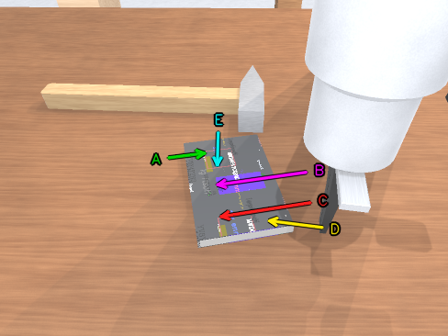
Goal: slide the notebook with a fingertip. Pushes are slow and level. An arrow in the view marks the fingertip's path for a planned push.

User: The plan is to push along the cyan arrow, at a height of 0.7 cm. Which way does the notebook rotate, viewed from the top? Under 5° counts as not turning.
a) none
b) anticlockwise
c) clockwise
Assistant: b
